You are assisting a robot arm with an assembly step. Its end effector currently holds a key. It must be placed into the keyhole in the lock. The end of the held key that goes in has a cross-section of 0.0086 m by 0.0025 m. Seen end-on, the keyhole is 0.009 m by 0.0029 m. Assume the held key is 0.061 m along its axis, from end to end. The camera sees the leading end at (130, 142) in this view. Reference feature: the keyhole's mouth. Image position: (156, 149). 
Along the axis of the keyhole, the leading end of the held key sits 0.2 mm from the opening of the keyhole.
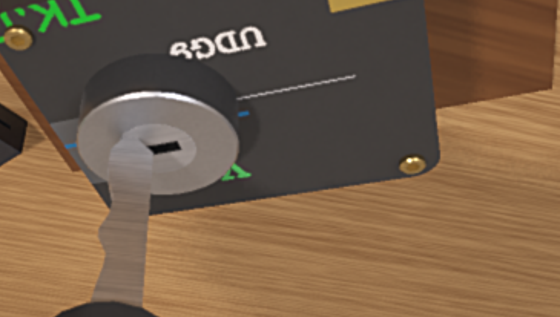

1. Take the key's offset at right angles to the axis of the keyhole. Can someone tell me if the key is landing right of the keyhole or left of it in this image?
It's landing left of it.
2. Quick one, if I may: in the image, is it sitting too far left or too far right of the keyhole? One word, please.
left
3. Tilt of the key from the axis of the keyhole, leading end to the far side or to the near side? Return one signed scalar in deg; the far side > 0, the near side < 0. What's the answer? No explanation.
0
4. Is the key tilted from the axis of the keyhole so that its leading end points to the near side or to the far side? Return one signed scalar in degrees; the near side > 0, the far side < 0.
0
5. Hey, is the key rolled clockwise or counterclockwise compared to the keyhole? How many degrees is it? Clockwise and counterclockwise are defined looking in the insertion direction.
clockwise, 25°
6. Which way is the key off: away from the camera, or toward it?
toward
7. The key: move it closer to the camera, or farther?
Farther
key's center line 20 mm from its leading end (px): (121, 234)
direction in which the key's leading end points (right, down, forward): [0.07, -0.80, 0.59]
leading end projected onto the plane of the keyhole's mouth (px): (130, 141)
